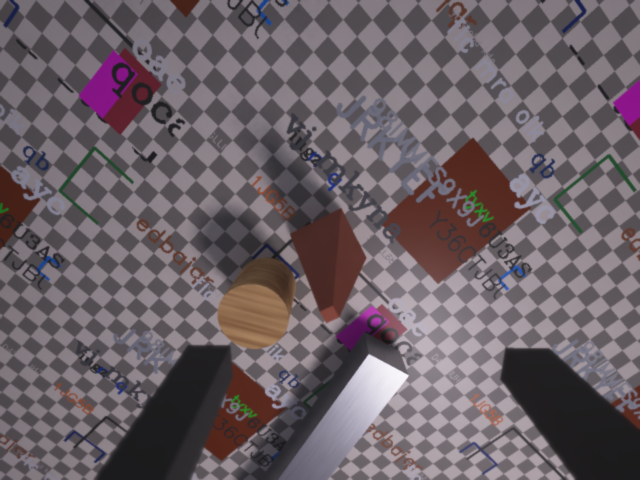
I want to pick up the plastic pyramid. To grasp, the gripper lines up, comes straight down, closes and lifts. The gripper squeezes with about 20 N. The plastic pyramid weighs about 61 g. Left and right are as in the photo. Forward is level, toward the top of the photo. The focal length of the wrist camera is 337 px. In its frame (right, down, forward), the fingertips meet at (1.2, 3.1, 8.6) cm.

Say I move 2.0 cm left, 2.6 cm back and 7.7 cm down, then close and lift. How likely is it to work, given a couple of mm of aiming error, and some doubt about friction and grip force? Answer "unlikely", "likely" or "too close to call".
unlikely

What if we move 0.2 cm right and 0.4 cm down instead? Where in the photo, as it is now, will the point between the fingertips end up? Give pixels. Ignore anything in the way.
(372, 350)

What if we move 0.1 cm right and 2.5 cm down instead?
(360, 312)
